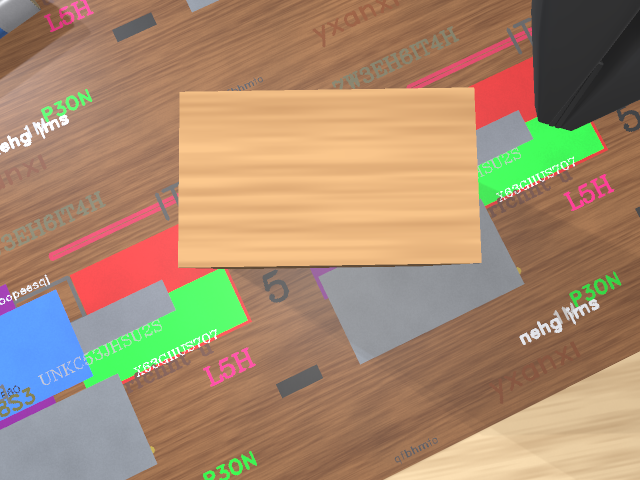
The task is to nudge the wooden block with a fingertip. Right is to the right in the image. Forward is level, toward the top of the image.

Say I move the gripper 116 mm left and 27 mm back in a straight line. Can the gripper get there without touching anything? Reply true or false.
false
